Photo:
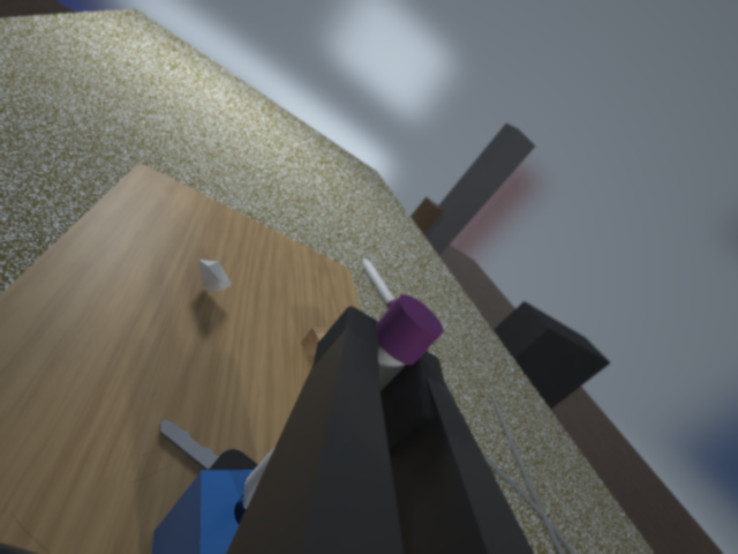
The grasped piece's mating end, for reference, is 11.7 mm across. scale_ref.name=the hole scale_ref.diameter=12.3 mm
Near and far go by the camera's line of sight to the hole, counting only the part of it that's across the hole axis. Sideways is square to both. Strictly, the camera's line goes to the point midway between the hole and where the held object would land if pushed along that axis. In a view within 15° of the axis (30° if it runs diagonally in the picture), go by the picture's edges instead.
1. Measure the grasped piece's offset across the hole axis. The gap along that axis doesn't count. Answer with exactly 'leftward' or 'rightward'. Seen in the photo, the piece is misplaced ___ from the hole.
leftward
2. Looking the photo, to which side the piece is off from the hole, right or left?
Left
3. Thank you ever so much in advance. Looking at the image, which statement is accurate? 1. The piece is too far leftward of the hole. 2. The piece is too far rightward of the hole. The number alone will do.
1
